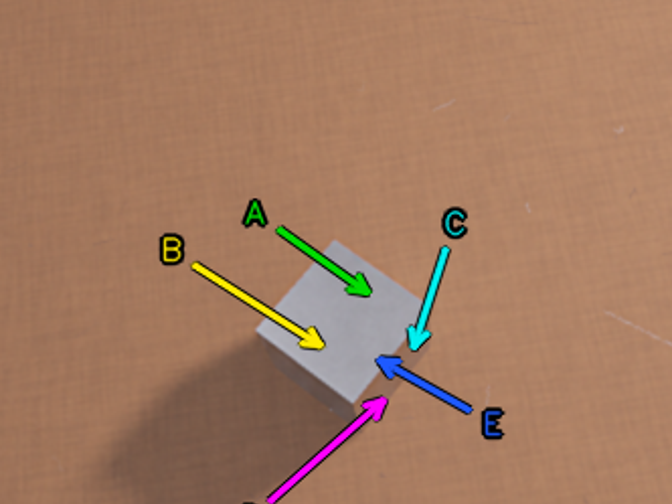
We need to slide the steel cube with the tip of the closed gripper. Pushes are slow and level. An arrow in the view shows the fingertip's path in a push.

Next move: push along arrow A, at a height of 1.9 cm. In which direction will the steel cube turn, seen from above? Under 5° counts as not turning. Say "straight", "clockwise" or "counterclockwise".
clockwise

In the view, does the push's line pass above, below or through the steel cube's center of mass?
Above it

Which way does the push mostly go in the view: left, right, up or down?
right

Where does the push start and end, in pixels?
From (280, 230) to (367, 292)
